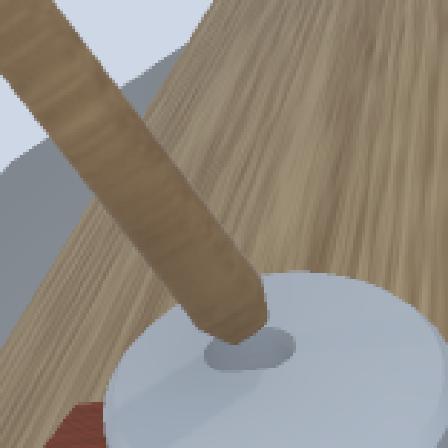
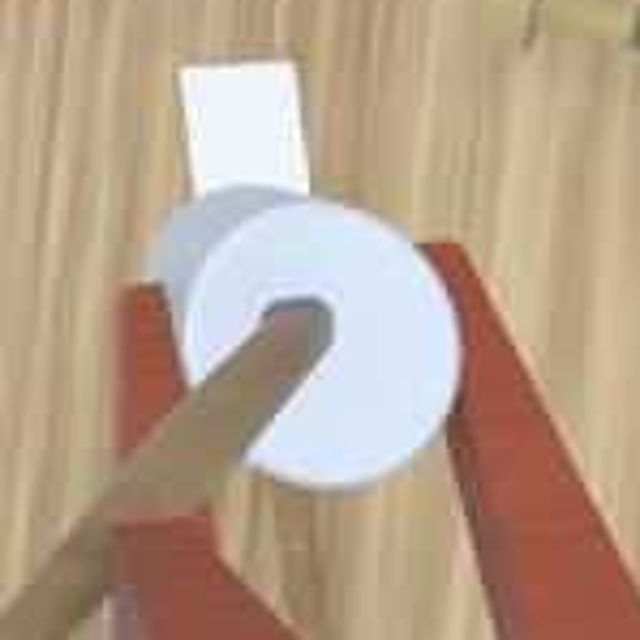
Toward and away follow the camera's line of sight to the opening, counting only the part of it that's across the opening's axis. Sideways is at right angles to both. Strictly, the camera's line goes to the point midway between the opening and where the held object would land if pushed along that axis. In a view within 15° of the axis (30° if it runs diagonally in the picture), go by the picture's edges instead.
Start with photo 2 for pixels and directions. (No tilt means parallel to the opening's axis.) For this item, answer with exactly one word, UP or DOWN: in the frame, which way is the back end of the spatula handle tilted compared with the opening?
DOWN
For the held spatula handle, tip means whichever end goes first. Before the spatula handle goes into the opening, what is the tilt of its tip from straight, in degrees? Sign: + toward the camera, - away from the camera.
-22.5°
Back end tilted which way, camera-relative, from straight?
Toward the camera.
